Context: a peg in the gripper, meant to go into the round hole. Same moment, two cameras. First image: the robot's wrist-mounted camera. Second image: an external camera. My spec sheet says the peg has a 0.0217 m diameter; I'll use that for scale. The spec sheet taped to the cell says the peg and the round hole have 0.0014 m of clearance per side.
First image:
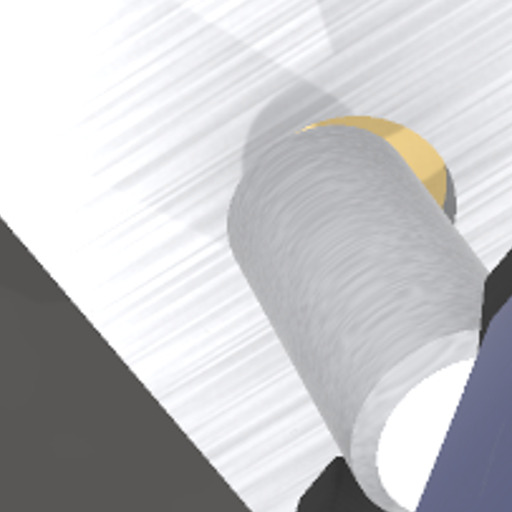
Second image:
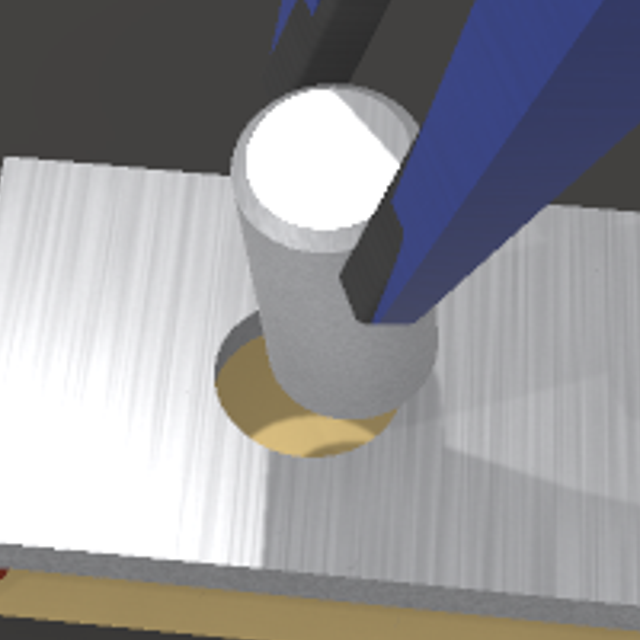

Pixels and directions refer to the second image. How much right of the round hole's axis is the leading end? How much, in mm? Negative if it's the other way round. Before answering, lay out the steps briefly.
Leading end at [353, 349], round hole at [308, 376]
Gap along the axis ≈ 4.3 mm
Pushed straight in, it lands at [350, 368]
Its miss has a component of 40.4 px right
Scale that way ≈ 7.76 px/mm
Offset = 40.4 / 7.76 = 5.2 mm
Answer: 5.2

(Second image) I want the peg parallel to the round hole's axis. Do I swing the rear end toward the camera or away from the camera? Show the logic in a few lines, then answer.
Leading end at [353, 349]
30 mm back along its center line: [337, 231]
If it were straight, that would be at [375, 202]
The difference has a component of 29.8 px toward the camera
At about 6.79 px/mm, that's 29.8 / 6.79 = 4.4 mm
Its rear end leans asin(4.4 / 30) = 8° that way, so its leading end points away from the camera
Answer: away

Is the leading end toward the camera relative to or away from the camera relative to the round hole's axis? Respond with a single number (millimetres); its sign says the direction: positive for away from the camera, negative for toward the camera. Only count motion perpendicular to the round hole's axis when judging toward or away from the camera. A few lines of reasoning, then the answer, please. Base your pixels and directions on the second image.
The second image: leading end at [353, 349], round hole at [308, 376]
The first image: leading end at [317, 205], round hole at [351, 214]
Let g be the gap along the axis, d the offset away from the second image's camera, and s the offset to the right in the second image
s ≈ 5.2 mm
In the second image it looks 4.2 mm out along the axis: 0.56 g + 0.83 d - 0.01 s = 4.2
In the first image it looks -3.4 mm across the axis (right is positive): -0.97 d - 0.24 s = -3.4
Solving: g = 4.3 mm, d = 2.2 mm
Answer: 2.2

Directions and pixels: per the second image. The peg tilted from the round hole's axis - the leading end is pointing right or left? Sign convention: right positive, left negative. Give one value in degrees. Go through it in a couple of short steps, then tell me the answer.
Leading end at [353, 349]
30 mm back along its center line: [337, 231]
If it were straight, that would be at [375, 202]
The difference has a component of 33.8 px left
At about 8.69 px/mm, that's 33.8 / 8.69 = 3.9 mm
Its rear end leans asin(3.9 / 30) = 7° that way, so its leading end points right
Answer: 7
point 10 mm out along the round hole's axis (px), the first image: [363, 255]
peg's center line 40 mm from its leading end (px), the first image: [446, 404]
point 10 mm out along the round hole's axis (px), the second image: [314, 332]
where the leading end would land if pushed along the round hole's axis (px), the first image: [312, 188]

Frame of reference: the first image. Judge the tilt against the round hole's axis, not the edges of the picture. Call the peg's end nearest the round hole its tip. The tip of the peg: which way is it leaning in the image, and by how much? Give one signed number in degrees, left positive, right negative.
10°
